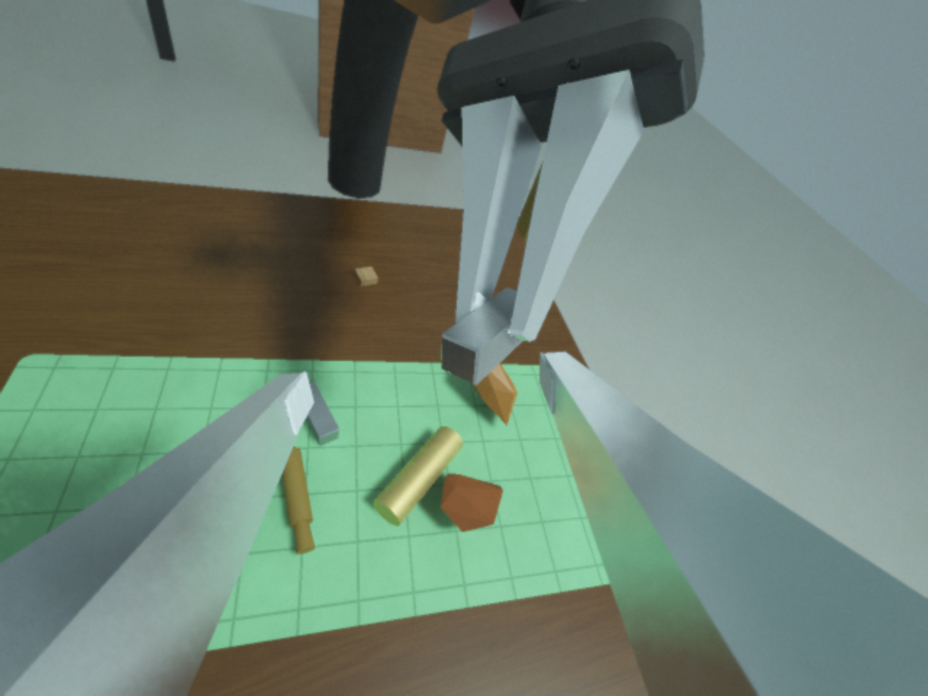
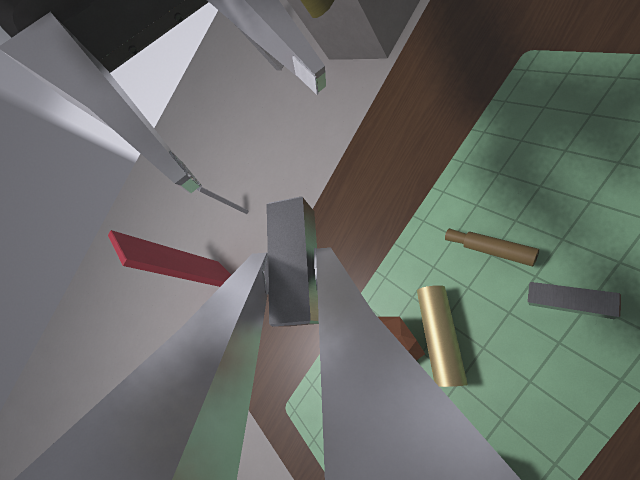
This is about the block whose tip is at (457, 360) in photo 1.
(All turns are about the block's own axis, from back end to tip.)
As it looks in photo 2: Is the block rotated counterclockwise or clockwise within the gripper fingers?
counterclockwise

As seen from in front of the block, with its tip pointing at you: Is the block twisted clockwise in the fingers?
yes

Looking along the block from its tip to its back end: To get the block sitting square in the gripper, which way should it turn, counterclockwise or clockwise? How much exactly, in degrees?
14.6° counterclockwise
